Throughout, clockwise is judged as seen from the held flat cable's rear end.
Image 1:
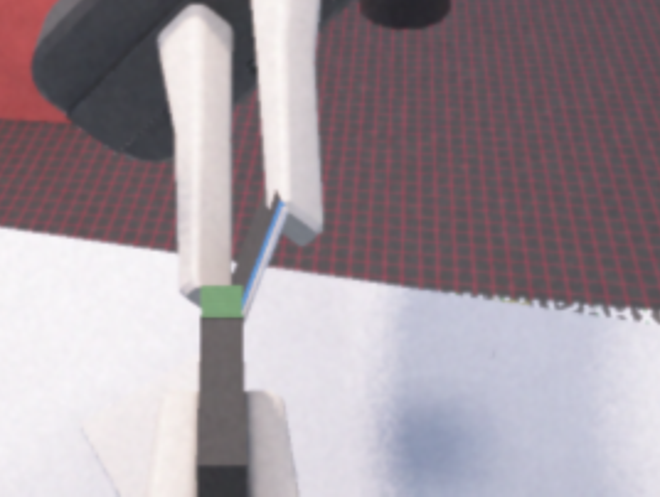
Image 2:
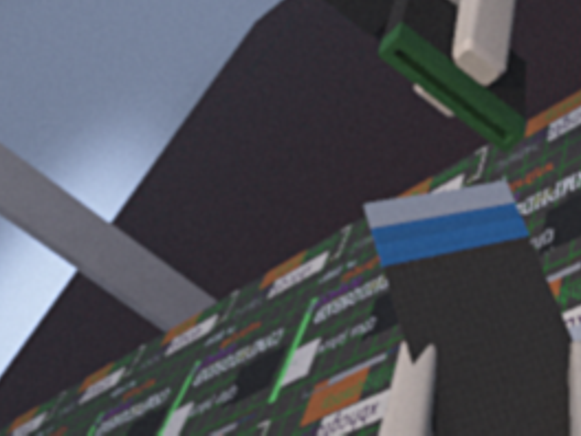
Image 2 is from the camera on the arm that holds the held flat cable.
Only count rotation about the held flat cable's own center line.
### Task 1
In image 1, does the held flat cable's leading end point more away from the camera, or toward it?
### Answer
Toward

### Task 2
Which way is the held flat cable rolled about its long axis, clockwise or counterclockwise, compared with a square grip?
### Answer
Clockwise
